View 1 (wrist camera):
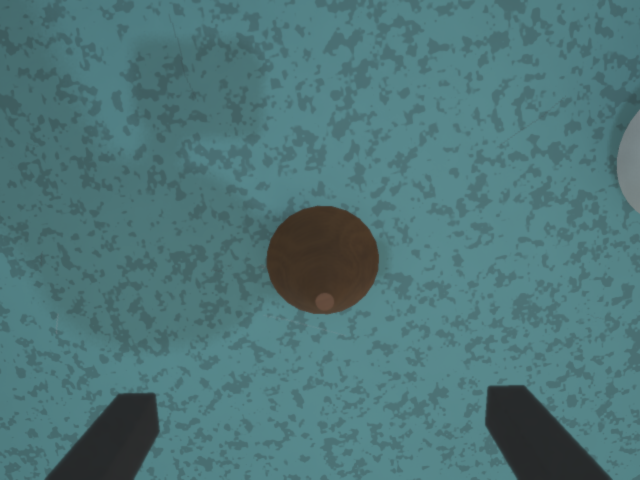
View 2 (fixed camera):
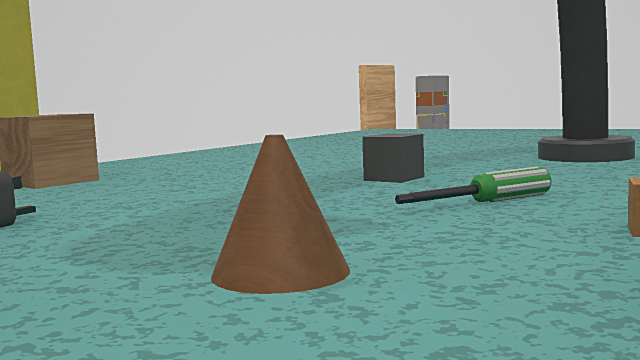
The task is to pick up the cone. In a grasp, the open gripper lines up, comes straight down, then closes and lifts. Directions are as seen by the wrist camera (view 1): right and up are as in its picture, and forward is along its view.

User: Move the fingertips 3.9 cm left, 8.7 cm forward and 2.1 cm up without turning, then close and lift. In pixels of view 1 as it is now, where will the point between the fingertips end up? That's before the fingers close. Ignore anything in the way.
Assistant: (232, 284)

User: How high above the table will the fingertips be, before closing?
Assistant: 3.8 cm

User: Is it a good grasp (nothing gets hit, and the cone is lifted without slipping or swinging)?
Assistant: No

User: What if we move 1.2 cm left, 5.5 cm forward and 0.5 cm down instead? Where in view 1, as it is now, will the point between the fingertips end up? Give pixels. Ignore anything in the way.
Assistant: (289, 365)

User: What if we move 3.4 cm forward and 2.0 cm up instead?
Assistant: (321, 303)
